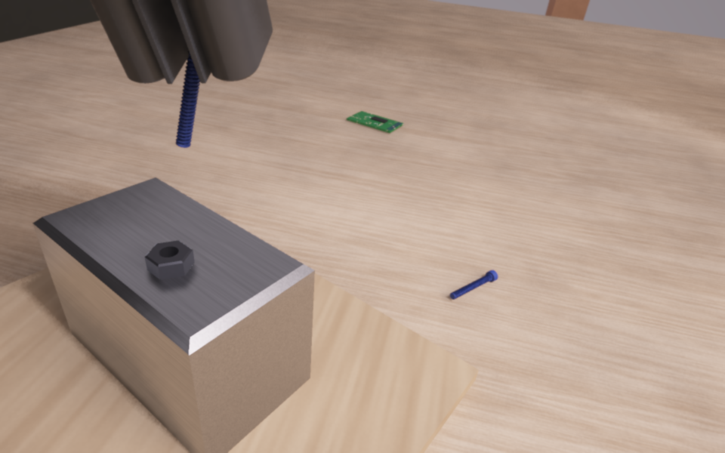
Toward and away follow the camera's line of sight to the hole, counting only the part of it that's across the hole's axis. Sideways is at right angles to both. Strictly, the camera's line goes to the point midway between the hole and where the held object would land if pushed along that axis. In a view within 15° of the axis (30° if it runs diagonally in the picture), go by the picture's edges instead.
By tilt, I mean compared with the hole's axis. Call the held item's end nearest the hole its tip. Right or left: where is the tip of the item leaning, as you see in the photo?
left

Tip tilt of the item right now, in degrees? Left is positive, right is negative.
+13.0°

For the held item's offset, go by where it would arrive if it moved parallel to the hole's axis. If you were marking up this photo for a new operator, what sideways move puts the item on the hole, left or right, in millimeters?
Left, 6 mm

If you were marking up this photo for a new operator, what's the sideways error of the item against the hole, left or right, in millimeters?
Right, 6 mm

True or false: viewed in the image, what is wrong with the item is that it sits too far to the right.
True
